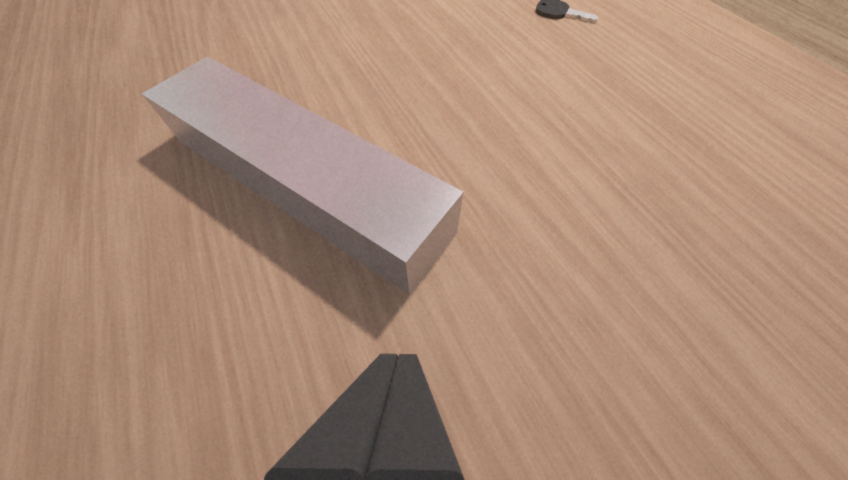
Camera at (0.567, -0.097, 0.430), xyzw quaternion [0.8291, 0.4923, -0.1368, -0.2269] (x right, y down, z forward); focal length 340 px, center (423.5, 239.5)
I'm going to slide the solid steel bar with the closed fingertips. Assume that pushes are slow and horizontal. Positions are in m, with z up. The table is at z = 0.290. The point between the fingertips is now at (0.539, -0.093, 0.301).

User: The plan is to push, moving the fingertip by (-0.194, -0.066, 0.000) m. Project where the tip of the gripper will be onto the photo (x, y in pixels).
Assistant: (144, 107)

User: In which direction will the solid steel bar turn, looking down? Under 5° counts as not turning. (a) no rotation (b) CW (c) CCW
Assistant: a

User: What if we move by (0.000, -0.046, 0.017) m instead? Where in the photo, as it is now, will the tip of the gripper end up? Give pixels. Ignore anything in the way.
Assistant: (251, 426)

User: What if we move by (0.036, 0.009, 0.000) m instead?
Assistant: (473, 448)
